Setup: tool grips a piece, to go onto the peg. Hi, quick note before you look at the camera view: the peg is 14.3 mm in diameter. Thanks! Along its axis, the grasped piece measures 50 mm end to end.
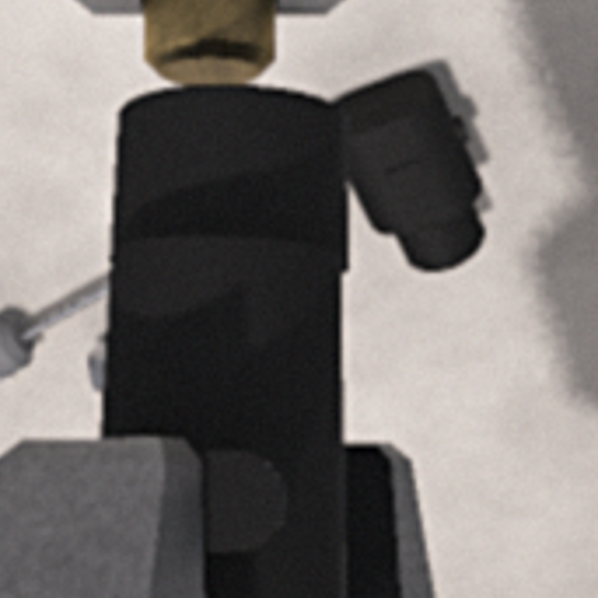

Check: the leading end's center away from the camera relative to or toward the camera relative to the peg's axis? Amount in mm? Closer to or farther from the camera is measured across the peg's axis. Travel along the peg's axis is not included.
Toward, 1.8 mm
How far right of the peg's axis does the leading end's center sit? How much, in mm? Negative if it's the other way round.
2.4
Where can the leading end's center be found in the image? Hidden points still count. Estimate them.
(232, 116)
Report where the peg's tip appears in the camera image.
(209, 73)
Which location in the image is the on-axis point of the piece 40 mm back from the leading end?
(222, 537)
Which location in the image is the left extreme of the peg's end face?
(157, 73)
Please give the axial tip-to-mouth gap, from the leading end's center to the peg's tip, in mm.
5.1 mm
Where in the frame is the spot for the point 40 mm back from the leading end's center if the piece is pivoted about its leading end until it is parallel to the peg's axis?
(234, 537)
